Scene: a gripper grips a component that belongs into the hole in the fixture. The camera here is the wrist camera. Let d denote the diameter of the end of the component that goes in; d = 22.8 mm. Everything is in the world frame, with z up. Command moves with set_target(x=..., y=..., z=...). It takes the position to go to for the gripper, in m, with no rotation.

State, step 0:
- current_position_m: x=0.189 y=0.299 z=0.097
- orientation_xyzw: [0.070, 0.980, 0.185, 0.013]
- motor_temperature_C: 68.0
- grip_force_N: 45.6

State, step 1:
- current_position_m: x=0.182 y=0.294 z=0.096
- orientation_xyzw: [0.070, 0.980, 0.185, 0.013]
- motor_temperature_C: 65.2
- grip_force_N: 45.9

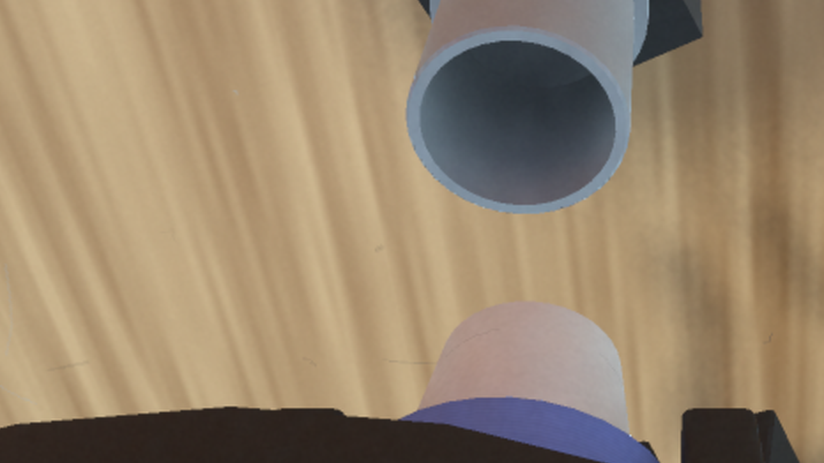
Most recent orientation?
[0.070, 0.980, 0.185, 0.013]

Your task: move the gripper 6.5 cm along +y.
set_target(x=0.182, y=0.359, z=0.096)

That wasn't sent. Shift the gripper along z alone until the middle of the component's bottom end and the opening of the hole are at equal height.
set_target(x=0.182, y=0.294, z=0.069)
